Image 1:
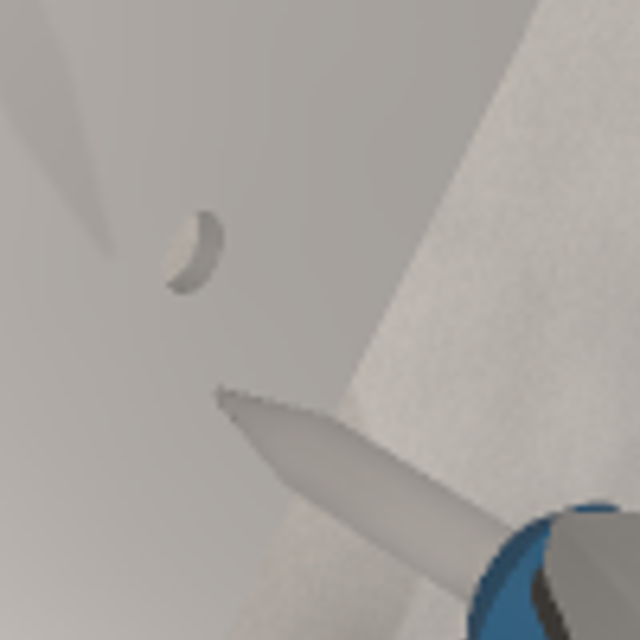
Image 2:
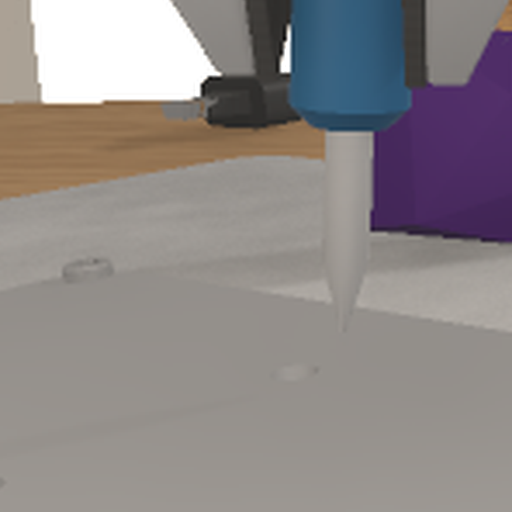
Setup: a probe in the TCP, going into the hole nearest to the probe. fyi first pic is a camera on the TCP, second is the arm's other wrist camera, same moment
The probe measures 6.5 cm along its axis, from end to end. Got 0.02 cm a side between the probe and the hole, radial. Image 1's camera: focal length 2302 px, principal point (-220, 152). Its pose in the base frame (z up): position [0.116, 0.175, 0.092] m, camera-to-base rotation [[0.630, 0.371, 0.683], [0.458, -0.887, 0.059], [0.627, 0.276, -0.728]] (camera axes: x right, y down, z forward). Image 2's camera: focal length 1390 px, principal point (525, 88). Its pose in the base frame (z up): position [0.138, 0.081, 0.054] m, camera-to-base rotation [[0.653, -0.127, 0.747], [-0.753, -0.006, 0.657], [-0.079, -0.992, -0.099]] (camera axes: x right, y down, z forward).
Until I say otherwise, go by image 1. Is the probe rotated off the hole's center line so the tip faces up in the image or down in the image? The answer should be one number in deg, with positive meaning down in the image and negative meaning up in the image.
-7
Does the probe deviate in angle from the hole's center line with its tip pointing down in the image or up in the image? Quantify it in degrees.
7° up
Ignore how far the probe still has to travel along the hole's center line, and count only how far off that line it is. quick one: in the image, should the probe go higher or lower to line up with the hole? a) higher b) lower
a
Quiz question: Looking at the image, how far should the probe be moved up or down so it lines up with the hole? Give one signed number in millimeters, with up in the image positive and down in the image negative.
+7 mm
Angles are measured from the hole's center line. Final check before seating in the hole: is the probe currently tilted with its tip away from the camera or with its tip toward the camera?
It is tilted with its tip 3° toward the camera.
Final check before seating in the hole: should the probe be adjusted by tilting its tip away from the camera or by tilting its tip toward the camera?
It should be adjusted by tilting its tip 3° away from the camera.
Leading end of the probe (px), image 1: (216, 393)
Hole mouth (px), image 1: (194, 252)
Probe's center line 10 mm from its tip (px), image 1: (358, 483)
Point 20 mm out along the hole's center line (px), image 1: (496, 375)
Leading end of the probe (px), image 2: (343, 330)
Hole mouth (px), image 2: (294, 372)
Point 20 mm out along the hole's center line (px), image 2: (274, 172)
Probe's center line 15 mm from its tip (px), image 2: (348, 176)
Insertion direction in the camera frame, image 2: [0.08, 0.99, 0.10]
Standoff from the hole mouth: 5 mm
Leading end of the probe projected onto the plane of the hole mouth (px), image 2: (348, 378)
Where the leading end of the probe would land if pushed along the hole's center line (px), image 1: (152, 363)
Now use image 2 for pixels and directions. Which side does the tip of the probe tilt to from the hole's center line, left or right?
Left
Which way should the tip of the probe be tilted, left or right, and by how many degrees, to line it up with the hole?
Right, 7 degrees
